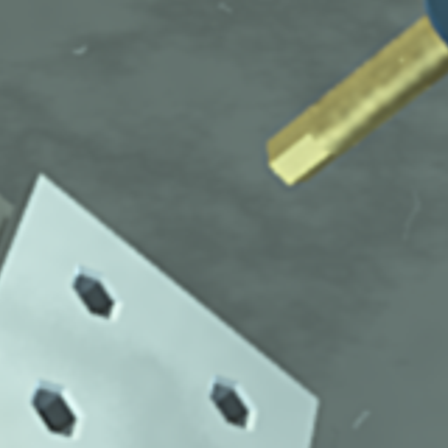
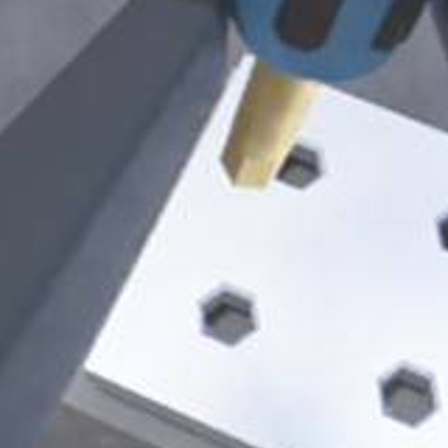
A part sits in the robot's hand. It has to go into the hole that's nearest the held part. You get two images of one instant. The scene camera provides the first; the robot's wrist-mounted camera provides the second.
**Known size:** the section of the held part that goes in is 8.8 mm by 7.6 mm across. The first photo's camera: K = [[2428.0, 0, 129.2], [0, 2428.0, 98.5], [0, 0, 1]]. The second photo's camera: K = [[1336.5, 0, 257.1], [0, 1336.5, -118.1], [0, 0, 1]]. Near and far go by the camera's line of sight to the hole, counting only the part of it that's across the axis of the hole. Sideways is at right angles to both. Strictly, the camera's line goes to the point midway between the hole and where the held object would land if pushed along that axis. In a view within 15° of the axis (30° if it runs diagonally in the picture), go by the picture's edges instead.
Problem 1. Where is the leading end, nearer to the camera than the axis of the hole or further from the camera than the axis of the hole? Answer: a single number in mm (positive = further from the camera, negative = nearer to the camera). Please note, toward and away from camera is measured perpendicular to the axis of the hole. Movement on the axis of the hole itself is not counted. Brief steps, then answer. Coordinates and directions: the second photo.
The second photo: leading end at (248, 164), hole at (228, 314)
The first photo: leading end at (284, 163), hole at (97, 293)
Let g be the gap along the axis, d the offset away from the second photo's camera, and s the offset to the right in the second photo
s ≈ 0.1 mm
In the second photo it looks 20.0 mm out along the axis: 0.38 g + 0.92 d = 20.0
In the first photo it looks 35.0 mm out along the axis: 0.83 g + 0.31 d - 0.46 s = 35.0
Solving: g = 40.3 mm, d = 5.1 mm
Final answer: 5.1
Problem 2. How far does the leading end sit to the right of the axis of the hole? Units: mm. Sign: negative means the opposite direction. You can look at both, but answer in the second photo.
0.1
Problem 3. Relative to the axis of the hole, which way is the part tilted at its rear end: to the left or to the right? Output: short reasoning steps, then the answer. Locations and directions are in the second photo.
Leading end at (248, 164)
30 mm back along its center line: (293, 57)
If it were straight, that would be at (264, 45)
The difference has a component of 30.0 px to the right
At about 8.23 px/mm, that's 30.0 / 8.23 = 3.6 mm
Its rear end leans asin(3.6 / 30) = 7° that way, so its leading end points to the left
Final answer: Right
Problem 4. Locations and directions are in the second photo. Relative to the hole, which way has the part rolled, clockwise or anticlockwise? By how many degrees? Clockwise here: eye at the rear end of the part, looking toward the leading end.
Anticlockwise, 23 degrees
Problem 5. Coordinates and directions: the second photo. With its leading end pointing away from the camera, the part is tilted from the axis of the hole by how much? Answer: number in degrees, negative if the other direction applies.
2
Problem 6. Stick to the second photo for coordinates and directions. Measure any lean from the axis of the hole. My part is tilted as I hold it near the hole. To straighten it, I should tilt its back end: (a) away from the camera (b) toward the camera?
a
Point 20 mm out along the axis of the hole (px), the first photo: (176, 223)
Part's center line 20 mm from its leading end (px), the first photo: (370, 96)
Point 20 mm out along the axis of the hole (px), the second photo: (235, 260)
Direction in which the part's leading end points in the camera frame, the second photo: [-0.19, 0.60, 0.78]
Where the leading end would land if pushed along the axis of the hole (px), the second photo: (232, 285)
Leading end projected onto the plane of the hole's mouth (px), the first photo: (120, 306)
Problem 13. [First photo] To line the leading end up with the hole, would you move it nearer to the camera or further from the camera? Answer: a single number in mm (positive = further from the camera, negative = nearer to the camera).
-2.7
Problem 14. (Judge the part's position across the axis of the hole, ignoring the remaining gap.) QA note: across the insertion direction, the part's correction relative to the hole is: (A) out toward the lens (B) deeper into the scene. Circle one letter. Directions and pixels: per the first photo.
A
